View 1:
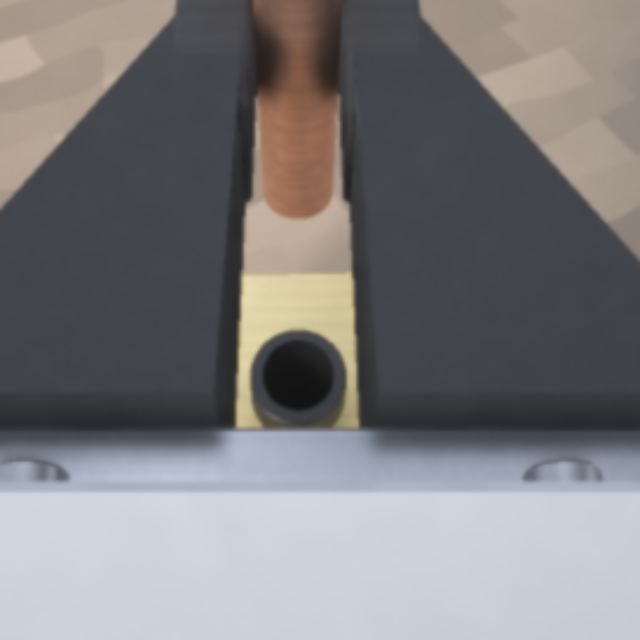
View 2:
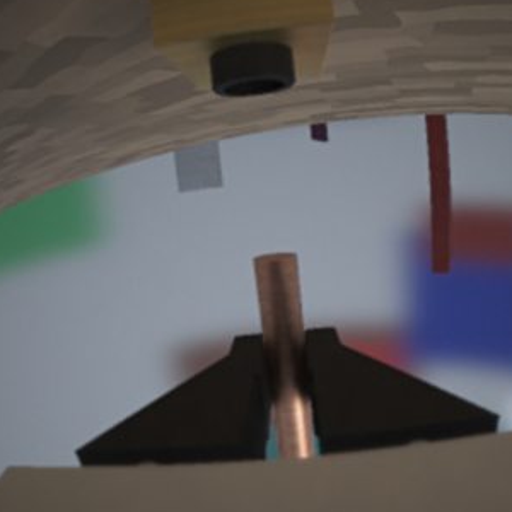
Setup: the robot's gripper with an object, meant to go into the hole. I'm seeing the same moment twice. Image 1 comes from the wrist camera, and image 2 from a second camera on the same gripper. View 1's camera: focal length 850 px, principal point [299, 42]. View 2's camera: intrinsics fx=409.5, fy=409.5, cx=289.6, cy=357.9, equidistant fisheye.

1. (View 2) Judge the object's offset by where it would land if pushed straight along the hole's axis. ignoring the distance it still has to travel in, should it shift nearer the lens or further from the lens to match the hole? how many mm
nearer the lens, 10.7 mm
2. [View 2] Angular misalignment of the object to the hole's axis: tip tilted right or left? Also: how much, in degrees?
0°
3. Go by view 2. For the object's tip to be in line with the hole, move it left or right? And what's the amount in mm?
Left, 0.5 mm
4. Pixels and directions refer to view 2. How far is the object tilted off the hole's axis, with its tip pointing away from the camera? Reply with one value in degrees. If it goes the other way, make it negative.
0
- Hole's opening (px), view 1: [298, 374]
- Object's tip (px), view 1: [298, 189]
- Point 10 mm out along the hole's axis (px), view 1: [298, 345]
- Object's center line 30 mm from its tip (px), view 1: [297, 33]
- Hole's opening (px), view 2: [254, 87]
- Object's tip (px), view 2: [274, 256]
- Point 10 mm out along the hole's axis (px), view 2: [259, 137]
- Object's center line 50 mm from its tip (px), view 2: [295, 446]
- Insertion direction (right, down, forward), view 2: [-0.10, -0.91, -0.40]
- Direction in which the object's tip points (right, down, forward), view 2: [-0.10, -0.91, -0.40]
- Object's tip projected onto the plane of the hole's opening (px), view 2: [258, 99]
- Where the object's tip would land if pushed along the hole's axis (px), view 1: [298, 311]
